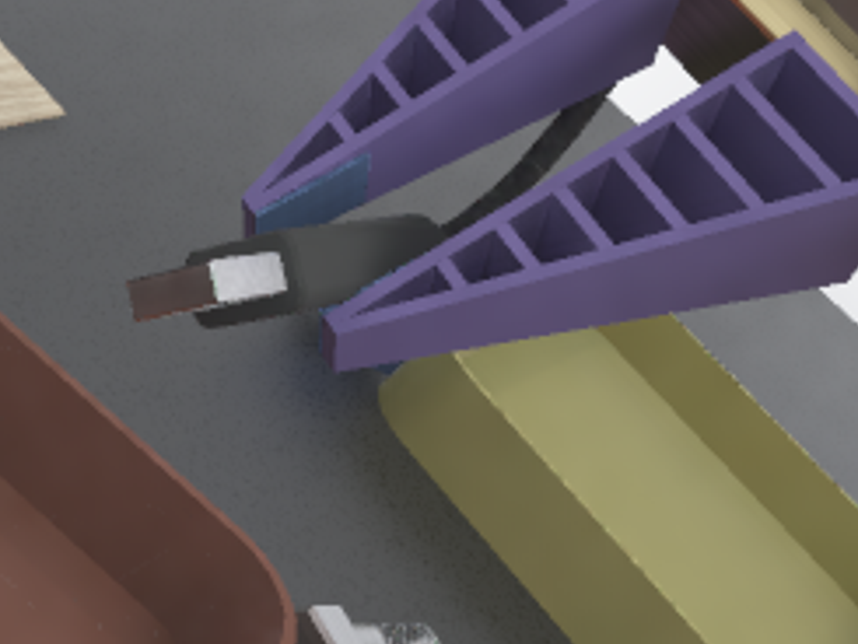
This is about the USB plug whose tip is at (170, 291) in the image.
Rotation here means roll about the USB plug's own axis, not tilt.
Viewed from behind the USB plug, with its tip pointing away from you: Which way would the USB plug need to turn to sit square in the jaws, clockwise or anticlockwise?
clockwise
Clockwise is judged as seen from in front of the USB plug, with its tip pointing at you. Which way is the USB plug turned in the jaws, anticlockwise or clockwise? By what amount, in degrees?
clockwise, 28°
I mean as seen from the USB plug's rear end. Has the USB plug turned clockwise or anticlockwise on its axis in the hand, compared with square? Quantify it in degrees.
anticlockwise, 28°
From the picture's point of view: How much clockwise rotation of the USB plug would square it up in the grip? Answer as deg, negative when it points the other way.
-28
